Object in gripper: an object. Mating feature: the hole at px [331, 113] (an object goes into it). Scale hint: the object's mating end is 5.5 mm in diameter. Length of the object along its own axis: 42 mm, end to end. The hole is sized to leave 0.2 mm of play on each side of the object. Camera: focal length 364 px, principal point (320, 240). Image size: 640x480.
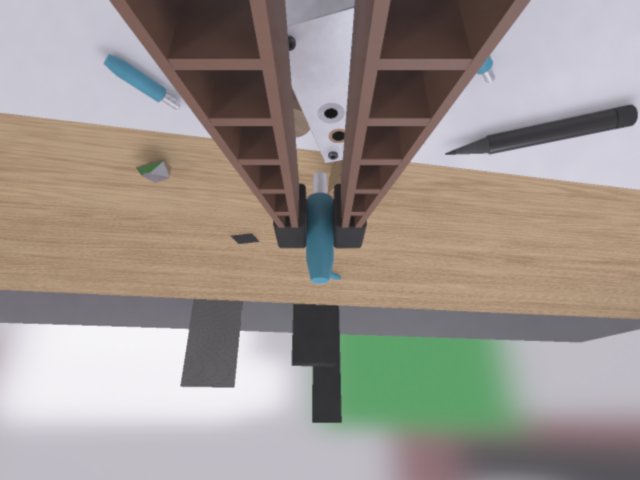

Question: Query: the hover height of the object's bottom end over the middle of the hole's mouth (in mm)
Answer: 32

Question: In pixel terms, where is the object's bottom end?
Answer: (319, 174)

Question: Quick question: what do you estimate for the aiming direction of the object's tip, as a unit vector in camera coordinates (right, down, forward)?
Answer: [0.00, -0.90, 0.44]

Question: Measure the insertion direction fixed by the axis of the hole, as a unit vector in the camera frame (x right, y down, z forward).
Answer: [0.00, -0.90, 0.44]

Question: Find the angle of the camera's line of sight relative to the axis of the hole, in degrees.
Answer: 45

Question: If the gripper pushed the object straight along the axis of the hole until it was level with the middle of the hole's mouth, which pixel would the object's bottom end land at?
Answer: (319, 110)

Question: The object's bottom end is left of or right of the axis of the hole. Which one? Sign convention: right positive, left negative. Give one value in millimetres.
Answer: -5

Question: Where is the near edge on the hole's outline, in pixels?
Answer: (331, 108)

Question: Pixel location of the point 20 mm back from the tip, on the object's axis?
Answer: (319, 221)

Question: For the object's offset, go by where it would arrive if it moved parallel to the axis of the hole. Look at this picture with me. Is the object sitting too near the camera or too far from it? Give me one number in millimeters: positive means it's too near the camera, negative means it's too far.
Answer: +2 mm

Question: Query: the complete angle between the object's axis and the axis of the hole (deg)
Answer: 0

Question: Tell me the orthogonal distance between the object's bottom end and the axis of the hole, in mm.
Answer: 5
